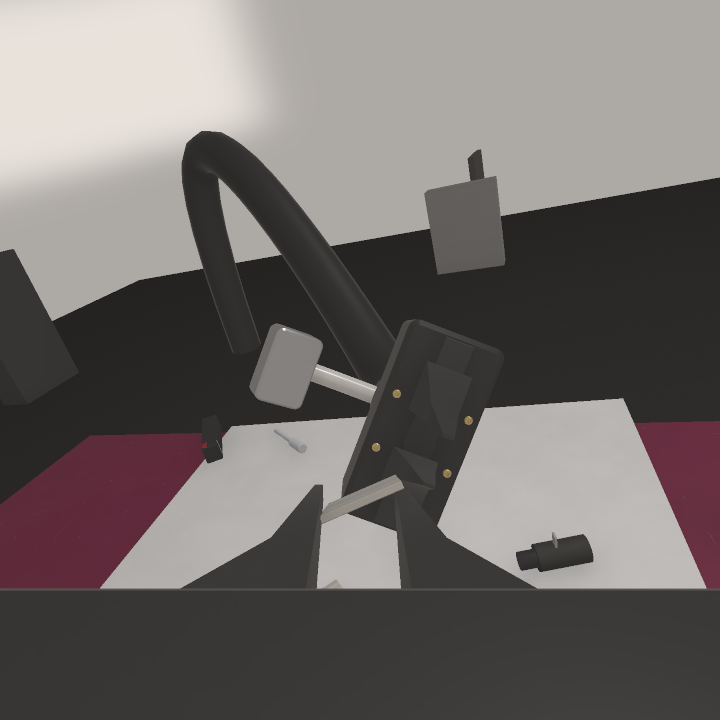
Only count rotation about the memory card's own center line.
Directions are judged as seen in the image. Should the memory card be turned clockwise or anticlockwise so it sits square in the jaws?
Clockwise
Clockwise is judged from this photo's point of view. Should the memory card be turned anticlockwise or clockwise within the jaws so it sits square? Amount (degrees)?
23.0° clockwise
